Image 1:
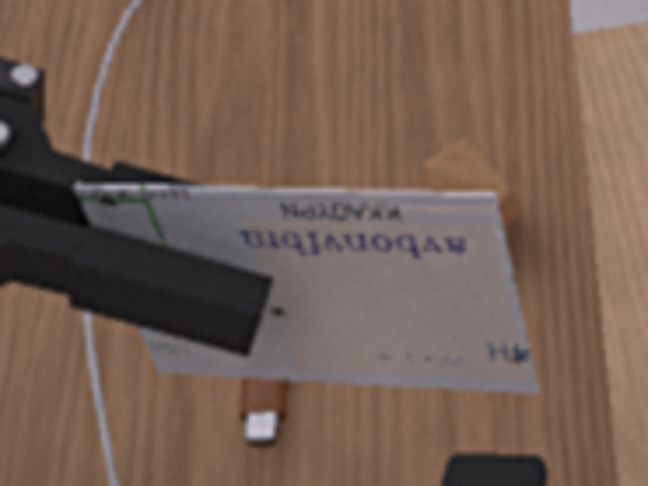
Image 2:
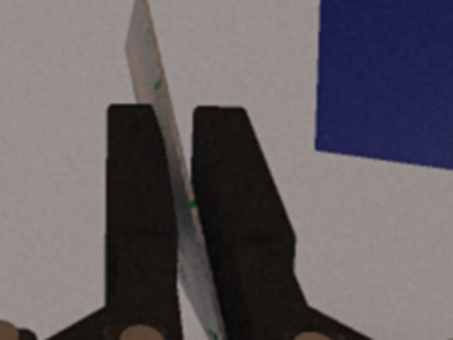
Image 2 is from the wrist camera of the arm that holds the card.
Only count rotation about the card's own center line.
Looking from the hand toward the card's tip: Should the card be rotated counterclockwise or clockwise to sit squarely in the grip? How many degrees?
clockwise, 13 deg
